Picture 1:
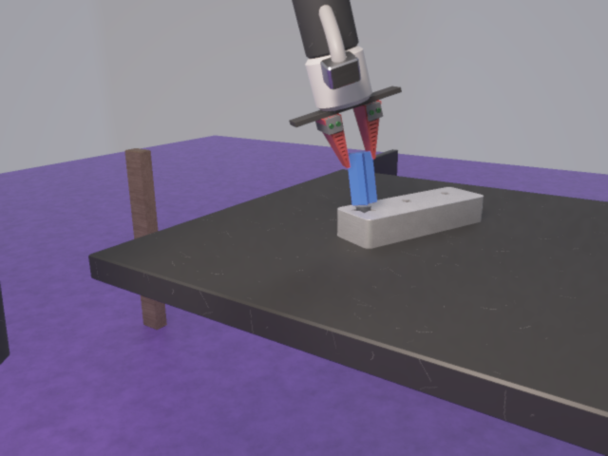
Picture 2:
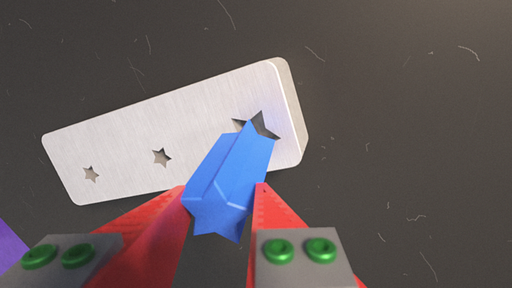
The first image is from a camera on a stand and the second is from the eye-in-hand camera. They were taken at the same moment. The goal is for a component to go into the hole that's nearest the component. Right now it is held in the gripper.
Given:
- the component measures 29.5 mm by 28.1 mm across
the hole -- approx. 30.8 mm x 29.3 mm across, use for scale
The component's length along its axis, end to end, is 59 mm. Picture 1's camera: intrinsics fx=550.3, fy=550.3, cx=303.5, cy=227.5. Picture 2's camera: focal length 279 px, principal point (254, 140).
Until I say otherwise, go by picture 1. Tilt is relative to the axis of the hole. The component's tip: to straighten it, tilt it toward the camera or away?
Away, by 4°.
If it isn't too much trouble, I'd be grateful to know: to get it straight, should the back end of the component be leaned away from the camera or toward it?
Toward
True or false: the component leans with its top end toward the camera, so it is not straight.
False
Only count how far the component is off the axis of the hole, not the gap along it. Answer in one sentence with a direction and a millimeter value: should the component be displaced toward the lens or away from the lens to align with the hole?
It should be displaced 3.1 mm toward the lens.
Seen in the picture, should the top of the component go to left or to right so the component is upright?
right
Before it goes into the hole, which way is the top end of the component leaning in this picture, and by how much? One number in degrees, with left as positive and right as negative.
8°
